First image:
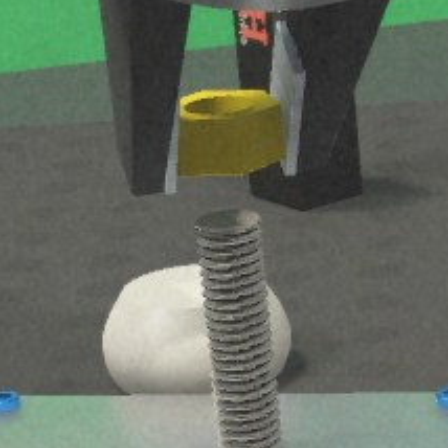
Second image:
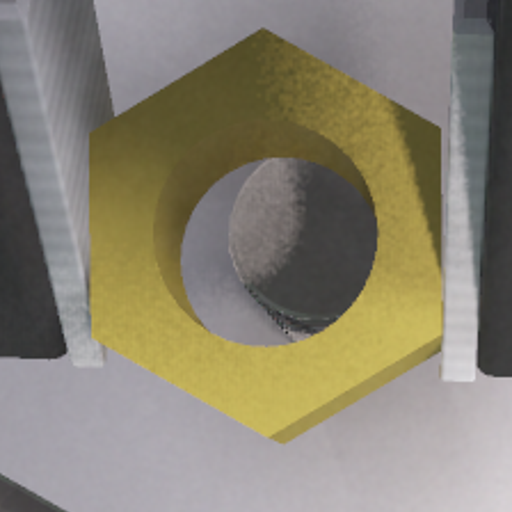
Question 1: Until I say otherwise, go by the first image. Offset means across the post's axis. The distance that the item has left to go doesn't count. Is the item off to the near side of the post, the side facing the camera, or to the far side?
far
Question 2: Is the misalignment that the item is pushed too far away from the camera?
Yes
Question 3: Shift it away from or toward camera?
Toward
